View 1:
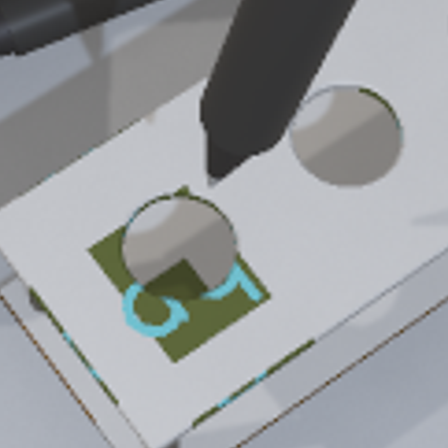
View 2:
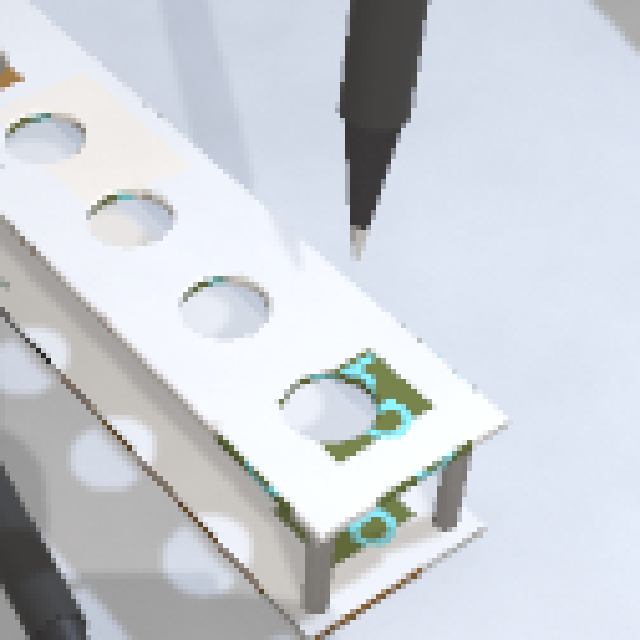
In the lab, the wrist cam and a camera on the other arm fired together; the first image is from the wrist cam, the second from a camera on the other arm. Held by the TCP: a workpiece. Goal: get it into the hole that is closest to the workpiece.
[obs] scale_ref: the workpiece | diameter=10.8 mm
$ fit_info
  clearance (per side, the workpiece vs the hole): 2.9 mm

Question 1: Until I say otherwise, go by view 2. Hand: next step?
Tilt the workpiece's top 2° left and 8° towards the camera, pivoting on its leading end. Shift the workpiece 2 mm left and 4 mm towards the camera. Then push it straight in.
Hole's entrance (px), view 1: (179, 244)
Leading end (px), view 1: (210, 183)
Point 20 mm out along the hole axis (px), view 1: (179, 191)
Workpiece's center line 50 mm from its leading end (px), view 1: (283, 29)
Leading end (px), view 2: (356, 258)
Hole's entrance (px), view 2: (329, 404)
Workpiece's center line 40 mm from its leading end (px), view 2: (387, 13)
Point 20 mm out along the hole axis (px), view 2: (336, 321)
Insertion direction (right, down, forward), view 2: [0.00, 0.58, 0.81]
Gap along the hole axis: 30 mm
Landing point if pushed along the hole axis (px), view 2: (344, 387)
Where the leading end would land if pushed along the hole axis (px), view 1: (207, 263)
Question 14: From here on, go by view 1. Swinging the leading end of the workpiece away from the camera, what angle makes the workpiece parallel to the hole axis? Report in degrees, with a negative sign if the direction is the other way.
-3
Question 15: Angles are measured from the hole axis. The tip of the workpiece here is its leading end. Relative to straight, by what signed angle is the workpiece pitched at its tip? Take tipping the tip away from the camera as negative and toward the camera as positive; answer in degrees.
-3°
